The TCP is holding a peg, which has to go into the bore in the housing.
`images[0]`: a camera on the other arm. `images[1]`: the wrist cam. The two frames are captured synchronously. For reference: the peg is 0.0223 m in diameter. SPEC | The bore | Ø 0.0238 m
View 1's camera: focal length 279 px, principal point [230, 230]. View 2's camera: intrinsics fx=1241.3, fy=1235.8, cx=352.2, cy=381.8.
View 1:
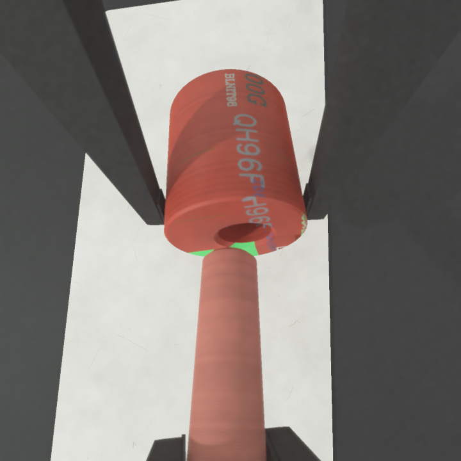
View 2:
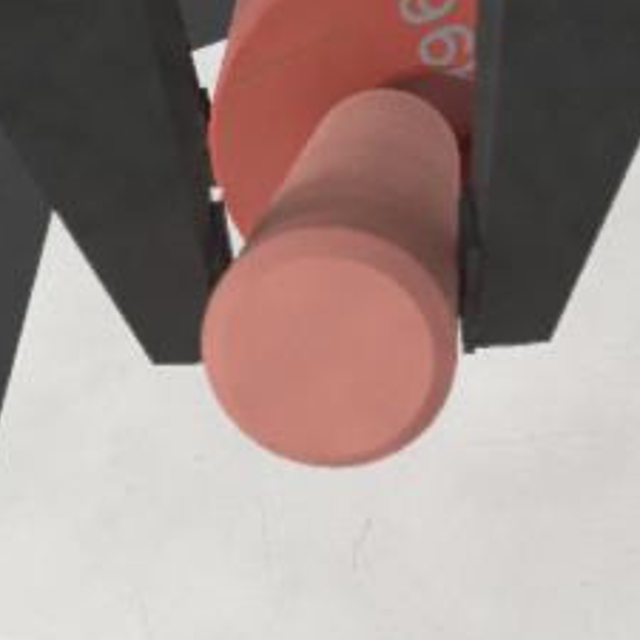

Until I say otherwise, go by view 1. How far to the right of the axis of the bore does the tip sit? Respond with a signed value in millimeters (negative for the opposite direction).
-7.2
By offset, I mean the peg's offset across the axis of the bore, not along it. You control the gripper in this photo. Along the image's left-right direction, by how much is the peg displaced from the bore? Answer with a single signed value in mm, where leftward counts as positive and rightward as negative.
+7.2 mm
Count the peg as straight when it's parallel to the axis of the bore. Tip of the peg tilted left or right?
Right
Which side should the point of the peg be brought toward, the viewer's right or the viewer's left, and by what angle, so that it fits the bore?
The viewer's left, 3°
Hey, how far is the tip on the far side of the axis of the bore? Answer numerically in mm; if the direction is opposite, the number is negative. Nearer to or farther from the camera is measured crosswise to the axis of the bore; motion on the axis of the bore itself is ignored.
-4.2
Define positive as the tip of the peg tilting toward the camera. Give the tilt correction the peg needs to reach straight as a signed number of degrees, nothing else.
11
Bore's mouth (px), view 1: [245, 236]
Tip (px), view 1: [229, 258]
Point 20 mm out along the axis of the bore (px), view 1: [248, 281]
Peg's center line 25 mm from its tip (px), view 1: [228, 319]
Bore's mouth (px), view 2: [432, 150]
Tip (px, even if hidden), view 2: [384, 162]
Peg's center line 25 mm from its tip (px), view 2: [373, 200]
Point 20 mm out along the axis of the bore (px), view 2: [442, 198]
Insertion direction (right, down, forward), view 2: [-0.02, -0.51, 0.86]
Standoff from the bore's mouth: 11.2 mm
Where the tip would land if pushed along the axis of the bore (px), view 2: [381, 137]
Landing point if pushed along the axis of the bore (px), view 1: [228, 234]
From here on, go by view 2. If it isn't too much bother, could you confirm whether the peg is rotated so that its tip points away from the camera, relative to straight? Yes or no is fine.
Yes
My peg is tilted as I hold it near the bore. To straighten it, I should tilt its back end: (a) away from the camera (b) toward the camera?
a
